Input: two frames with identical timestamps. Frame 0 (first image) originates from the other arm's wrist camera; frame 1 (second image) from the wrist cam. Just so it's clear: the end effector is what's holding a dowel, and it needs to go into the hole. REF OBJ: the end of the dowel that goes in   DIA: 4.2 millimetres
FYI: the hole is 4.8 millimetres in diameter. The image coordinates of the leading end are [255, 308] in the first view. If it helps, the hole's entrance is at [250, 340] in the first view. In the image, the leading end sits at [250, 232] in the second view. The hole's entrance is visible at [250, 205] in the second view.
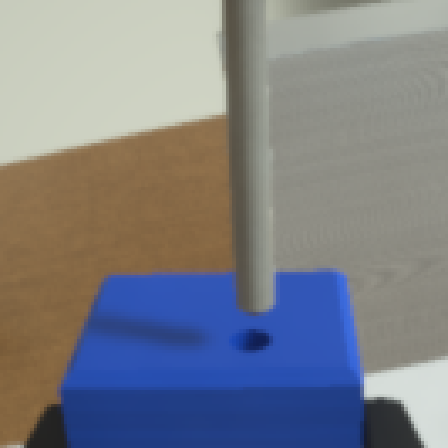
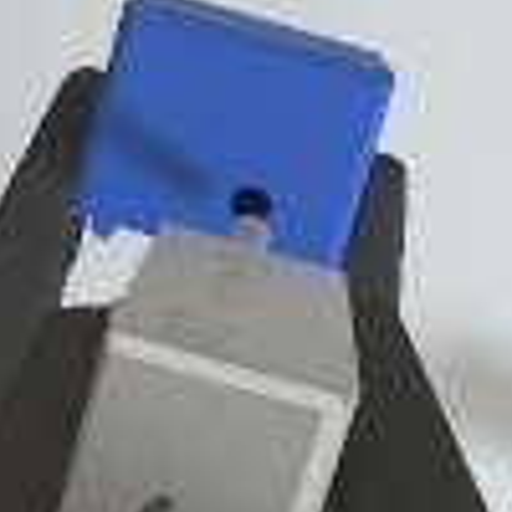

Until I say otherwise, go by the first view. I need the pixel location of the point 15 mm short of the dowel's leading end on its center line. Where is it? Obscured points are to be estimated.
[250, 174]
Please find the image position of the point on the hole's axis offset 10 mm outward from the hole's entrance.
[247, 259]
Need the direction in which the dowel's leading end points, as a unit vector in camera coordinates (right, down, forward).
[0.02, 0.89, 0.46]
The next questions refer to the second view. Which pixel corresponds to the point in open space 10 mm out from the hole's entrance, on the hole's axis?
[246, 223]
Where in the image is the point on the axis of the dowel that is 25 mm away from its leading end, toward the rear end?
[239, 285]
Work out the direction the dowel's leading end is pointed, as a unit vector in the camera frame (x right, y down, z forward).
[0.00, -0.14, 0.99]
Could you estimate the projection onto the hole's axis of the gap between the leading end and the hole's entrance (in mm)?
5.1 mm
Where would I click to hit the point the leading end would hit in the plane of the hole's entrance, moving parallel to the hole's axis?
[252, 222]
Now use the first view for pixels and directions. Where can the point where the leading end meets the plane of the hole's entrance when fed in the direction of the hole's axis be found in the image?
[256, 348]
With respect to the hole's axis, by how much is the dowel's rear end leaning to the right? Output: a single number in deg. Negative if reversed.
0
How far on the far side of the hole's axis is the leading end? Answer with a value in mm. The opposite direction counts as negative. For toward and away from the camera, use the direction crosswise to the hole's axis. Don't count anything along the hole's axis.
-1.9
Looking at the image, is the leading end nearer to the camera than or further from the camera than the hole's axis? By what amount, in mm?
Nearer, 1.9 mm
